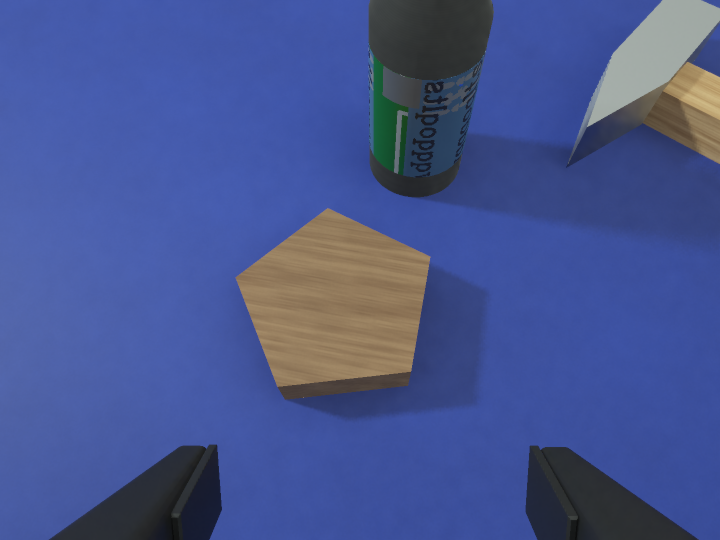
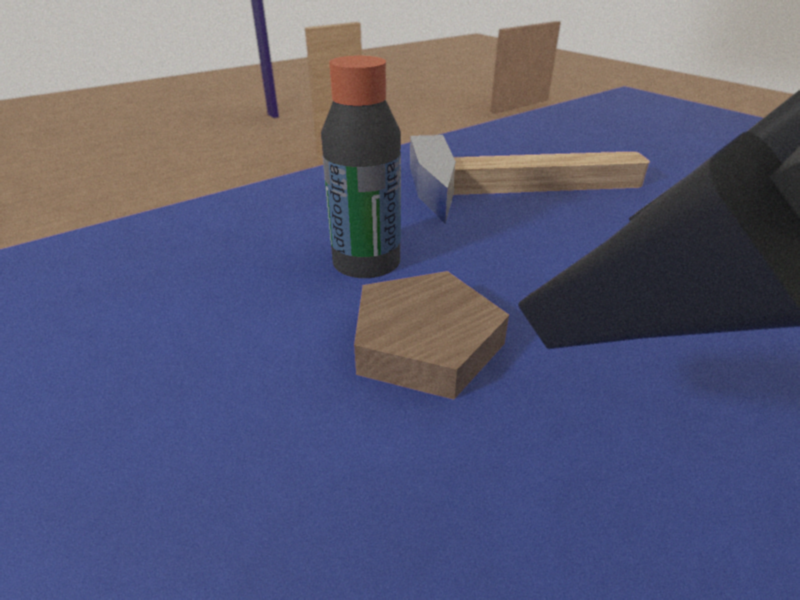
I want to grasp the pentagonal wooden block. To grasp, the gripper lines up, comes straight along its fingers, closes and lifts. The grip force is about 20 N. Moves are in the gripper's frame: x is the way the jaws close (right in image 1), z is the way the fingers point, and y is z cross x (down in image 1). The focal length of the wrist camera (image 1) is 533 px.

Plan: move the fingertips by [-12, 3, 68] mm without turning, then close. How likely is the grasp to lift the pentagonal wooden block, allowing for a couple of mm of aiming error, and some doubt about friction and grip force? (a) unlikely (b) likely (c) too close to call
c

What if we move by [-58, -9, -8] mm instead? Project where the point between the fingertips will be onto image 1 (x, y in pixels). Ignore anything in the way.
[105, 462]

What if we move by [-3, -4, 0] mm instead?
[360, 463]
